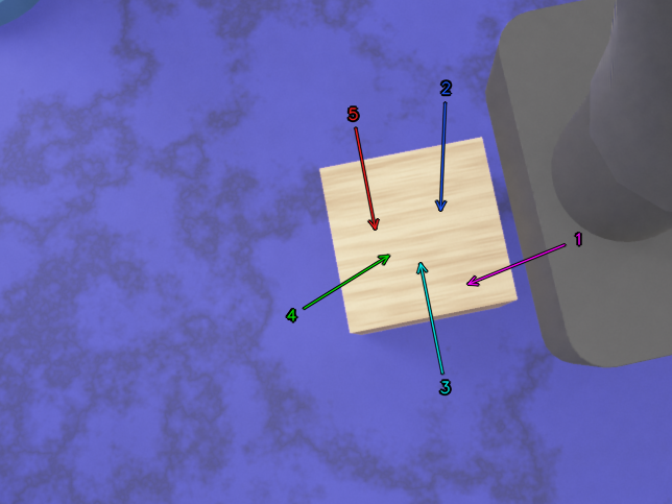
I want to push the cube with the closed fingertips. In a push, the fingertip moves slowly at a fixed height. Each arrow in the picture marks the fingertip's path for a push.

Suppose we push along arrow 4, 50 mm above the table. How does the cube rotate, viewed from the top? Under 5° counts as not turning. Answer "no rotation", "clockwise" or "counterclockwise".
no rotation
